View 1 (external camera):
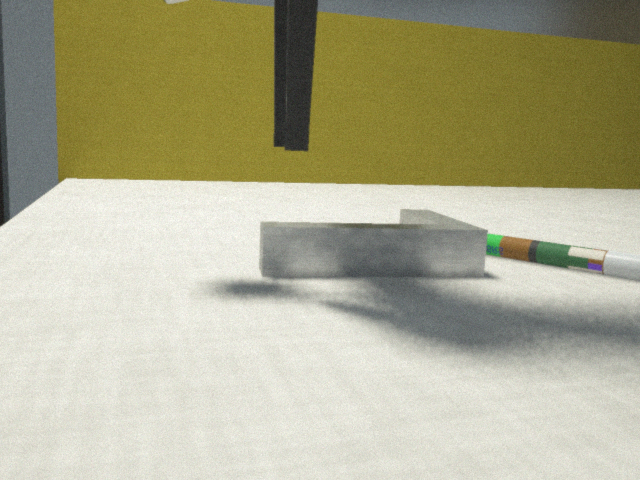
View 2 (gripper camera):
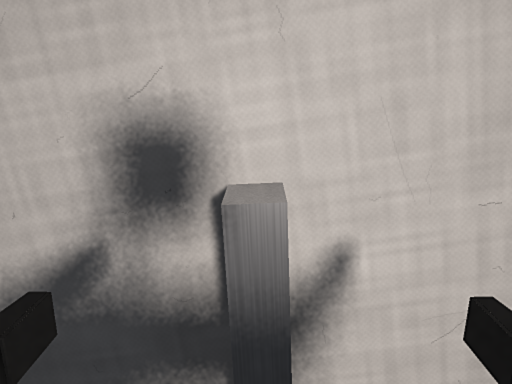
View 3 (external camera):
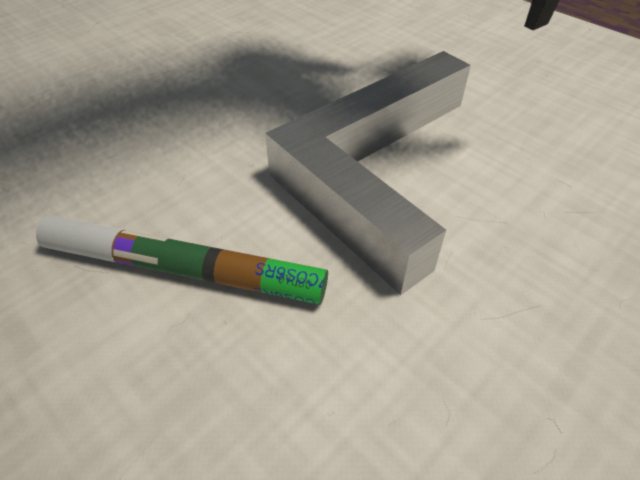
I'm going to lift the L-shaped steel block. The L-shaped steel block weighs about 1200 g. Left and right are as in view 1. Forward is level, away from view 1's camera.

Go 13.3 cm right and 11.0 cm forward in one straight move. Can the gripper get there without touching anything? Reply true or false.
true
